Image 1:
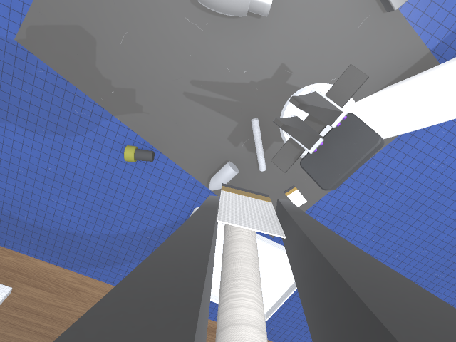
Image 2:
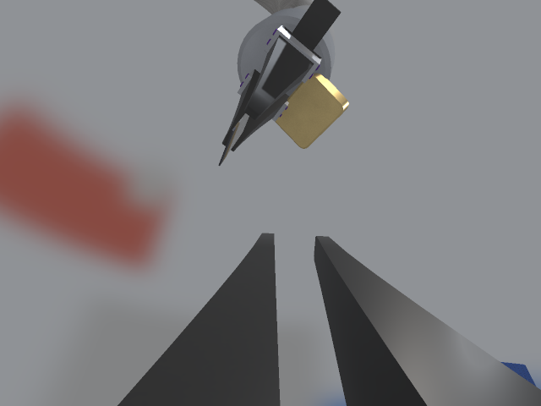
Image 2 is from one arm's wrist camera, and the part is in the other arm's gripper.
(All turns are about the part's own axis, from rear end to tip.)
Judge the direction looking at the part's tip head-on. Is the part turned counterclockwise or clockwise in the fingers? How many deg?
counterclockwise, 11.3°
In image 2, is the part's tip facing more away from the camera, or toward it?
toward
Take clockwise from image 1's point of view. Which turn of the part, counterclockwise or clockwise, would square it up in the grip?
counterclockwise
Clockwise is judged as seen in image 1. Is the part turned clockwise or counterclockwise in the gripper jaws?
clockwise
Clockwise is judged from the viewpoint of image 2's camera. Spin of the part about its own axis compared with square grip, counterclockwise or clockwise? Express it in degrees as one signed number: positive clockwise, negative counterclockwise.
-11.3
